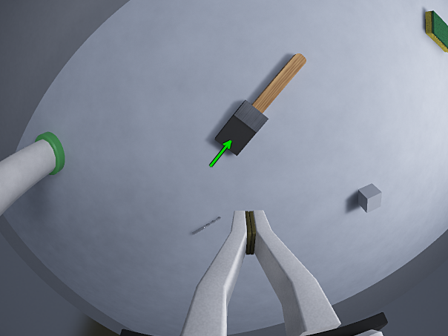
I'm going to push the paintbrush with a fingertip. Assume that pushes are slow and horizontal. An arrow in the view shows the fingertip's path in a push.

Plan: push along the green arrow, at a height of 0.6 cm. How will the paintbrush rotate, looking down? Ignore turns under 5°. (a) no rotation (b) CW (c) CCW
a
